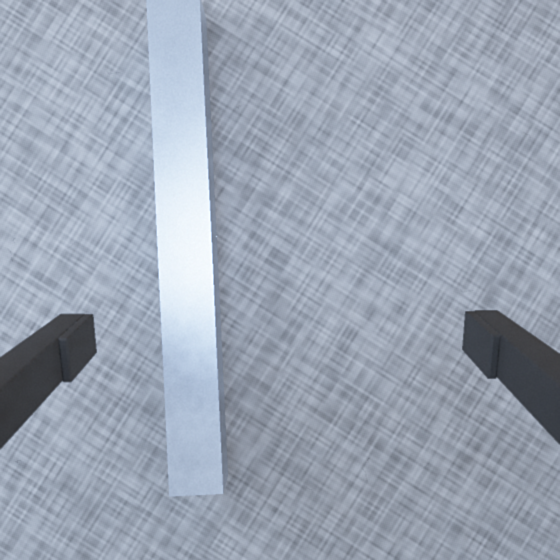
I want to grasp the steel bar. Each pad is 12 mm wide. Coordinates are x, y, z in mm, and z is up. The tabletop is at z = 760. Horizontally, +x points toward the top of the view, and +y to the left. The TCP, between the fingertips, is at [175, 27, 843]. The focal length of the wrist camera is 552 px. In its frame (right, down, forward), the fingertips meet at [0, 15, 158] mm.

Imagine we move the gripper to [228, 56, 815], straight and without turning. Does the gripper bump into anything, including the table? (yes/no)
no
